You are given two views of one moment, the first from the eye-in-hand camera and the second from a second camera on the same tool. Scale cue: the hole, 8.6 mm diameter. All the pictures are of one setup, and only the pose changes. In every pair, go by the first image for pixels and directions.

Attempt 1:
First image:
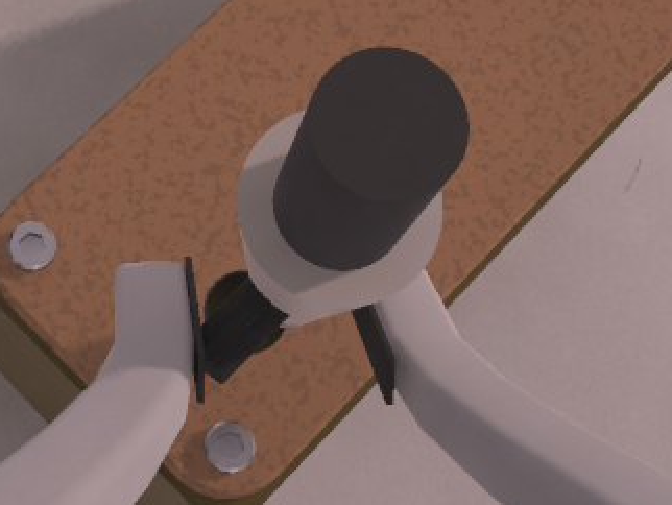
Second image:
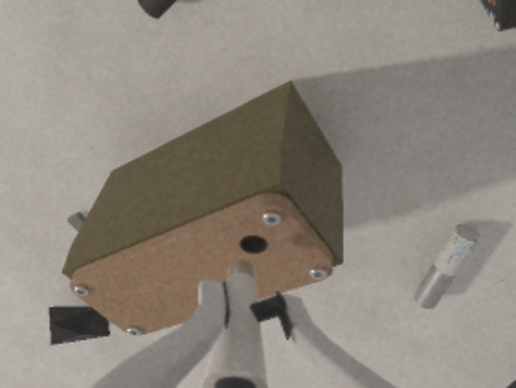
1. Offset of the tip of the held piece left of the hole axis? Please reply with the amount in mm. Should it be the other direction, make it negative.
-3
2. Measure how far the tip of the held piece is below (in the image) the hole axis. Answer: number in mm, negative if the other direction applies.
0
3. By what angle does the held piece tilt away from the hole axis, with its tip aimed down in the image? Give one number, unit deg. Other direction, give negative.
-2
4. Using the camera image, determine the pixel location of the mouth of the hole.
(245, 311)
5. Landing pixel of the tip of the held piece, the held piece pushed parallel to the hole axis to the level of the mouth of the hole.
(276, 311)
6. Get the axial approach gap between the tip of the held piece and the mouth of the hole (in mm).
10 mm

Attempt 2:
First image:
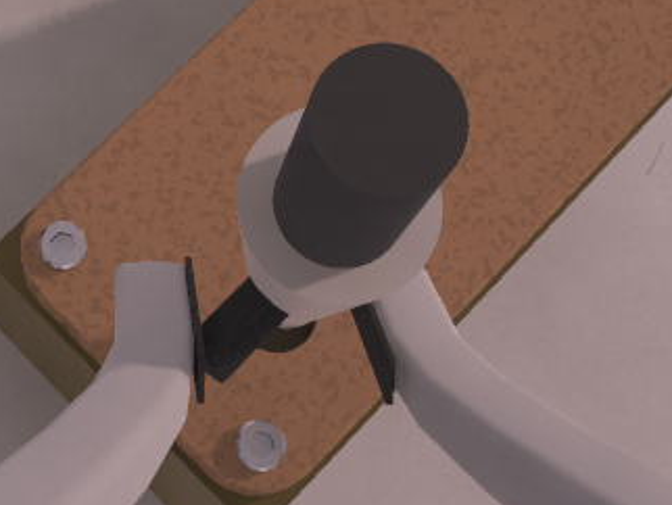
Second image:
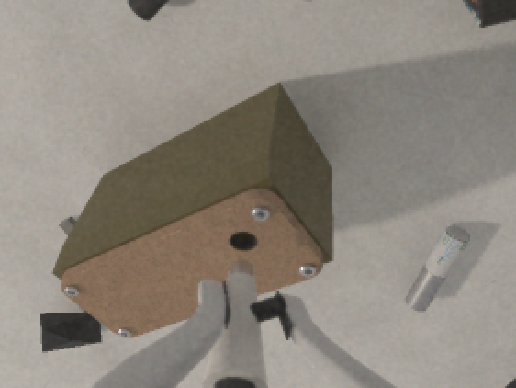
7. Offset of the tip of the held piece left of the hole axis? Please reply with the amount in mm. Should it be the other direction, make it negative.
0
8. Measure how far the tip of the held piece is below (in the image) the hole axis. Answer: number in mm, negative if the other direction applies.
0
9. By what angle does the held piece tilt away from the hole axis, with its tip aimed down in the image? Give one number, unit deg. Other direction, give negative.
0
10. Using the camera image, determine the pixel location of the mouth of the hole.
(275, 310)
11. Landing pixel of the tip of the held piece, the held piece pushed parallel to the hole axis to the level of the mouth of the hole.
(275, 310)
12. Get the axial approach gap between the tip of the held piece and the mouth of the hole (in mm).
11 mm

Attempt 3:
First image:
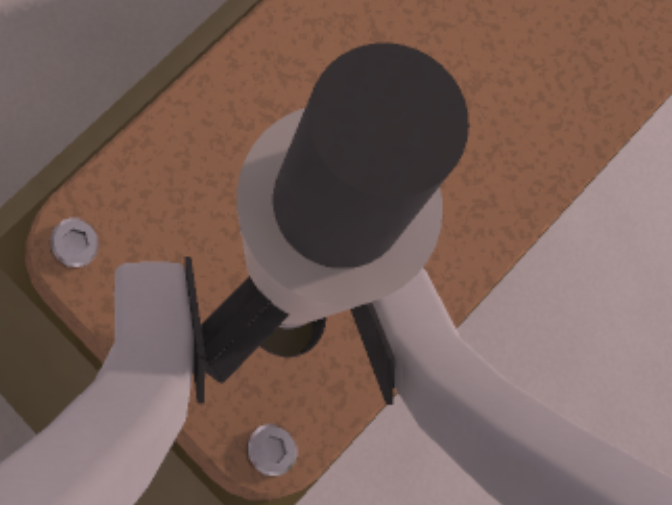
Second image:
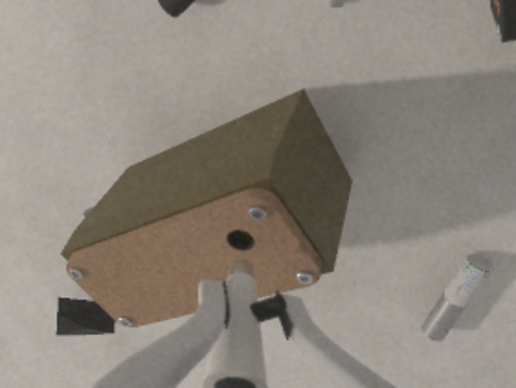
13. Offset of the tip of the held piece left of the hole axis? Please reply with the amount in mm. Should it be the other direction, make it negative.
+2
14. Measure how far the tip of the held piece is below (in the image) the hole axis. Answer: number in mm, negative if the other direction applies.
-1
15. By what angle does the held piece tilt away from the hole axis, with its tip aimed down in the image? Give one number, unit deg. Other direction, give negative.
0
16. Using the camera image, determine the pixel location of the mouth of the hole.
(285, 314)
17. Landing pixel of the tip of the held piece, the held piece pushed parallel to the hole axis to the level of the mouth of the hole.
(262, 309)
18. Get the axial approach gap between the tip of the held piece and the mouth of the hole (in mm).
10 mm

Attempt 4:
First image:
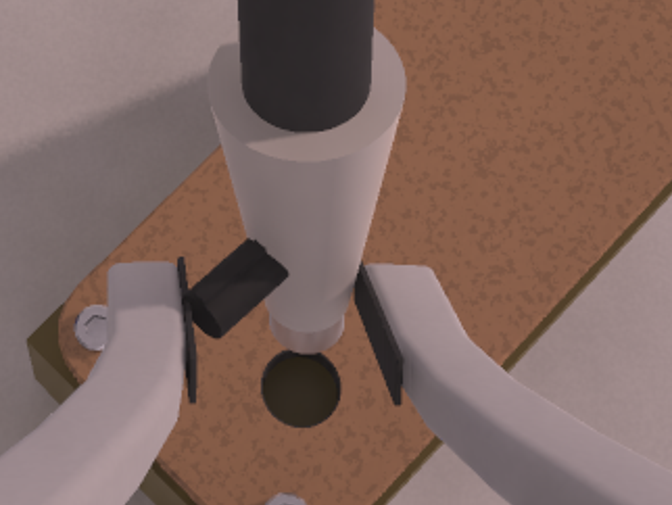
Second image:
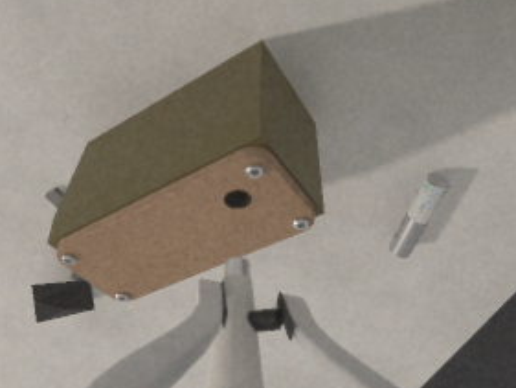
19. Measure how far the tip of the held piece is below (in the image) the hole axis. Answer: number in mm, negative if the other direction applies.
-2
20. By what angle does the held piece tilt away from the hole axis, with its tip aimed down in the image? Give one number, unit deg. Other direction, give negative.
+18
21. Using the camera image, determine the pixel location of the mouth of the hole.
(300, 387)
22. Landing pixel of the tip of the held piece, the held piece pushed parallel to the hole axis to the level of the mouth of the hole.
(300, 366)
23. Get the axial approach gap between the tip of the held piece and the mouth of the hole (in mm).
23 mm
